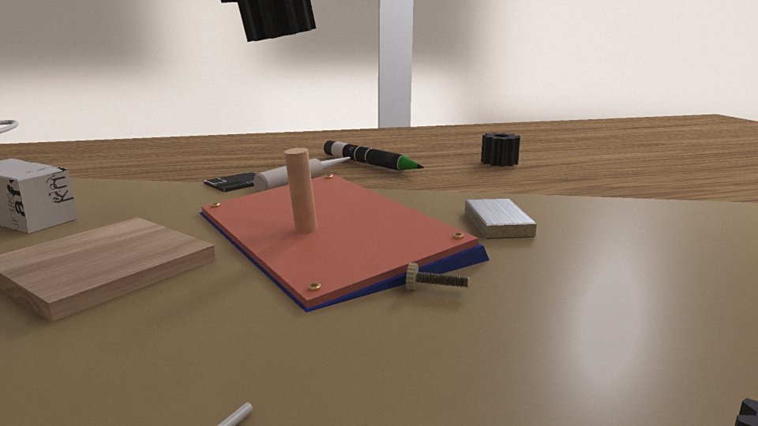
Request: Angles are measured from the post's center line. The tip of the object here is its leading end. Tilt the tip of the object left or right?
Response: Left
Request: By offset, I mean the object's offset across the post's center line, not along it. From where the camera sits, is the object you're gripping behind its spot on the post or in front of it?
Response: In front
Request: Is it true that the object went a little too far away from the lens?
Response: No
